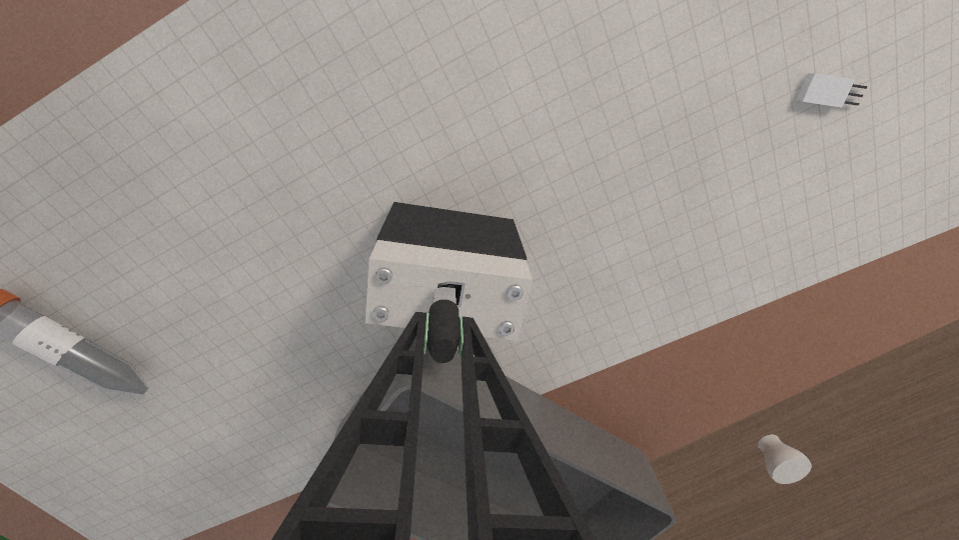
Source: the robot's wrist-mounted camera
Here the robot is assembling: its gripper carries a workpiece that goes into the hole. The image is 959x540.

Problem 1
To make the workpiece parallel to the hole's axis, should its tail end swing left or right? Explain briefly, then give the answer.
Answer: Tip at [443, 296]
30 mm back along its center line: [443, 347]
If it were straight, that would be at [440, 347]
The difference has a component of 2.9 px right
At about 3.42 px/mm, that's 2.9 / 3.42 = 0.8 mm
Its tail end leans asin(0.8 / 30) = 2° that way, so its tip points left
Final answer: left
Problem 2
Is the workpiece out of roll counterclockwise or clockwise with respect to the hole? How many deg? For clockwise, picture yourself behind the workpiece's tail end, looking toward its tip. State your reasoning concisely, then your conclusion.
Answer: Across its tip, its midline runs from [433, 295] to [453, 297]
Matched to the hole, that would run from [433, 295] to [453, 297]
So it's rolled about 0°
Final answer: 0 degrees
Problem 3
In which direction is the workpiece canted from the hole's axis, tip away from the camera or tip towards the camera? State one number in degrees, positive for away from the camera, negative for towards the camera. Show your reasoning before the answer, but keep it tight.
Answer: If it were straight, the workpiece would be seen about 30° from end-on
It's seen about 30° from end-on
Its tail end leans 30 - 30 = 0°
Final answer: 0
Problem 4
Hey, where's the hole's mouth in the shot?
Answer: [450, 293]
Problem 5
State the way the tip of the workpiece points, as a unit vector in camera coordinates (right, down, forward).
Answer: [-0.07, -0.44, 0.89]
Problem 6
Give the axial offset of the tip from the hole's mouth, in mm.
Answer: 1.2 mm
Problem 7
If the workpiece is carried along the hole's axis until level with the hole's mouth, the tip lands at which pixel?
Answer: [443, 294]
